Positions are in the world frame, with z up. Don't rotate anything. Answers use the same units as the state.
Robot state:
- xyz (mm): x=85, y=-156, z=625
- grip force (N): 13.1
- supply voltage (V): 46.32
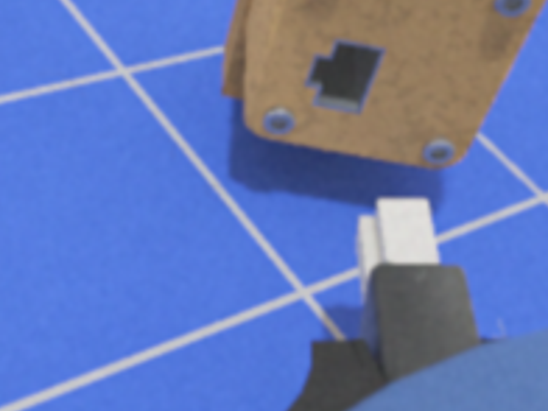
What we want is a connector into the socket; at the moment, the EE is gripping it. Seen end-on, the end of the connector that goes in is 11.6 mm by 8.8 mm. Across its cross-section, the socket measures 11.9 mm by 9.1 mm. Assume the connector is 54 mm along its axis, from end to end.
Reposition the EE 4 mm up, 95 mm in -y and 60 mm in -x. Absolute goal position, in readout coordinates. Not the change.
x=25, y=-251, z=629
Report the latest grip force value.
13.1 N
